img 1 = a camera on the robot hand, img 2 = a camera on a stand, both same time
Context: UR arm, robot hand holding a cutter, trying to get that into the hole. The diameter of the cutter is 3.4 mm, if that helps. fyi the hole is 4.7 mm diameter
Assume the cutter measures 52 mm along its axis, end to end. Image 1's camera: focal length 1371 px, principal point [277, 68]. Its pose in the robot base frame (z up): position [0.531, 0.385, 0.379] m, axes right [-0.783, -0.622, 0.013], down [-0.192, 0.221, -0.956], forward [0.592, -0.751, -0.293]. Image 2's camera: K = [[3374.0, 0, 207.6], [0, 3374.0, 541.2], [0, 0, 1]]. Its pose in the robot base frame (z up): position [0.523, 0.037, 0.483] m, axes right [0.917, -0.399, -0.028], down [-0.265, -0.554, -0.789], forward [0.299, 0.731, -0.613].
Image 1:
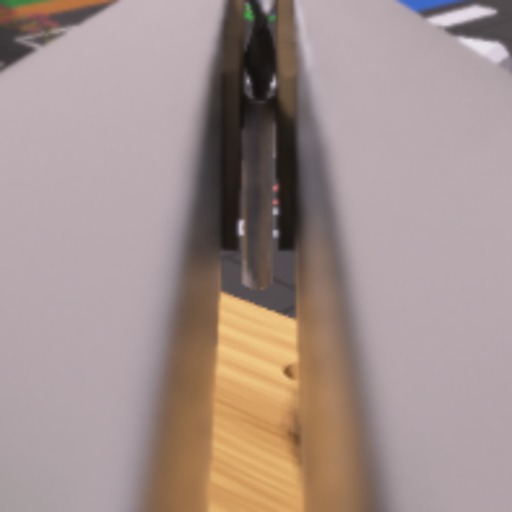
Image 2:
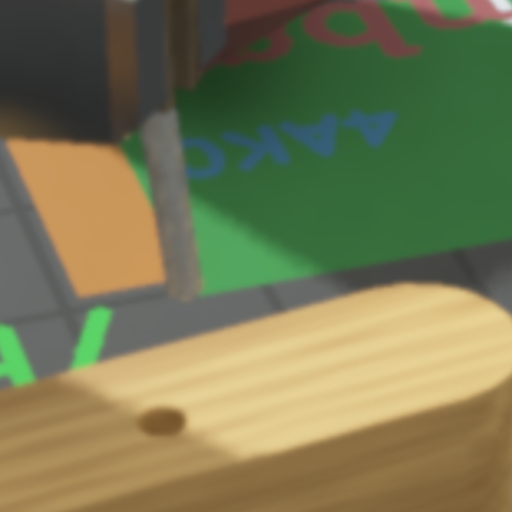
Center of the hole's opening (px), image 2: [162, 420]
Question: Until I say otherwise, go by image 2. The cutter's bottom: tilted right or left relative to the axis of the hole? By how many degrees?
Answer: Right, 6°
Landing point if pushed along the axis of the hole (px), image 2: [189, 389]
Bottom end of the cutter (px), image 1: [257, 283]
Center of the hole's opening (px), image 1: [304, 369]
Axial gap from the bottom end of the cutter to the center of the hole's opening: 10.9 mm
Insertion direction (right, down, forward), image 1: [-0.01, 0.96, 0.29]
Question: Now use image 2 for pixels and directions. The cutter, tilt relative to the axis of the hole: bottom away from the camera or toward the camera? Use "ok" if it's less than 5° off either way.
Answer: ok
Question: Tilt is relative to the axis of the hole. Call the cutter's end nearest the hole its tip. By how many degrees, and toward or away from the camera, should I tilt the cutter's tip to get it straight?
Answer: 3 degrees, away from the camera.
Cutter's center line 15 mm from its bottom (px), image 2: [162, 147]
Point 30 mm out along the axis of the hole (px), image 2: [150, 140]
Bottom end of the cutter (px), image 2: [185, 292]
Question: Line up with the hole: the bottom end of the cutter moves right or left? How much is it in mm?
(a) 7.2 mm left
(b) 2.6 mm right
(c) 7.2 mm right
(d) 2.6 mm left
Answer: d
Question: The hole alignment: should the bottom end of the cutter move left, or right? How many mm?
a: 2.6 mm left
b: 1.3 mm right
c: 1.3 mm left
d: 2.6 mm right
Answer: a
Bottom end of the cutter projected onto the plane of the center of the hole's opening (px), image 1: [256, 369]
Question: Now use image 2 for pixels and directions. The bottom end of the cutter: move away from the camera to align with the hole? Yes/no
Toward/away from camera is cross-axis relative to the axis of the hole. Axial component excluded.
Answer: No
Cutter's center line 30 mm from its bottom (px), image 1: [260, 36]
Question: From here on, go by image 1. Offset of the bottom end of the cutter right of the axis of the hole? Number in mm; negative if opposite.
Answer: -5.4
